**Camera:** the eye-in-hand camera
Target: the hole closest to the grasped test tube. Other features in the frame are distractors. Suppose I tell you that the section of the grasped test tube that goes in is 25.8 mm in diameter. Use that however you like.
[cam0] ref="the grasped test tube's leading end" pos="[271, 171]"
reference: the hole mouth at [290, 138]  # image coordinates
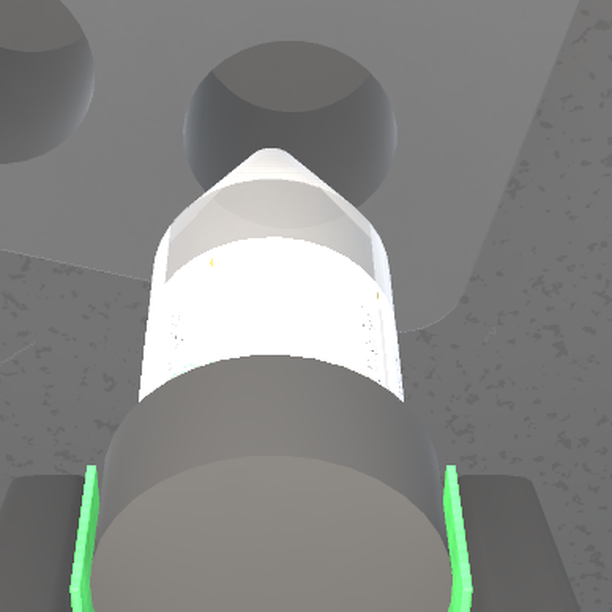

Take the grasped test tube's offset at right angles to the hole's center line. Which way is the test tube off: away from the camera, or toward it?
away
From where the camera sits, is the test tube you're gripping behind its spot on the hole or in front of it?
Behind
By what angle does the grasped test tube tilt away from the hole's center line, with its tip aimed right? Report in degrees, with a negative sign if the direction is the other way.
-1.1
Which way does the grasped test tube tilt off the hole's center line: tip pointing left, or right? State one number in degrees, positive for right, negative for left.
-1.1
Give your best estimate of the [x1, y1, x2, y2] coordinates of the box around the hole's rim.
[183, 41, 396, 227]
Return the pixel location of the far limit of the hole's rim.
[287, 228]
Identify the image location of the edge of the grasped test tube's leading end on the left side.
[244, 170]
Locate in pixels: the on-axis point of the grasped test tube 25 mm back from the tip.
[271, 290]
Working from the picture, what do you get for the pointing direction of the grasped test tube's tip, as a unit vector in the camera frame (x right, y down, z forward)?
[0.00, -0.62, 0.79]
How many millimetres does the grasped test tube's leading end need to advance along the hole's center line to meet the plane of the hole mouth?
6.9 mm
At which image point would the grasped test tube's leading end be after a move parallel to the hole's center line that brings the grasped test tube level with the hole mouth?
[272, 142]
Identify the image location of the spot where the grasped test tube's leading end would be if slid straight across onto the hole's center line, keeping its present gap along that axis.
[289, 167]
